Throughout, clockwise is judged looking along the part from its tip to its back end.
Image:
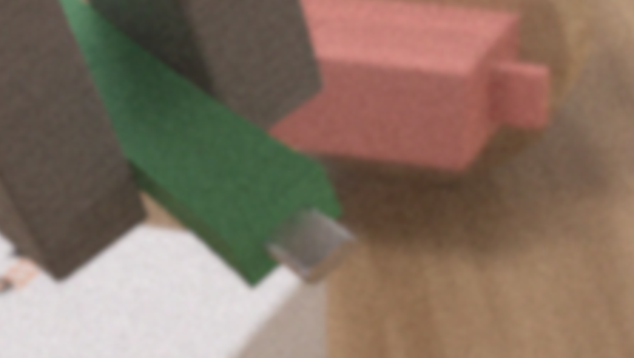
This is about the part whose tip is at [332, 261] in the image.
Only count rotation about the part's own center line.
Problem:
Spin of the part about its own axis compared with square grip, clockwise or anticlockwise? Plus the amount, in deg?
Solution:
anticlockwise, 5°
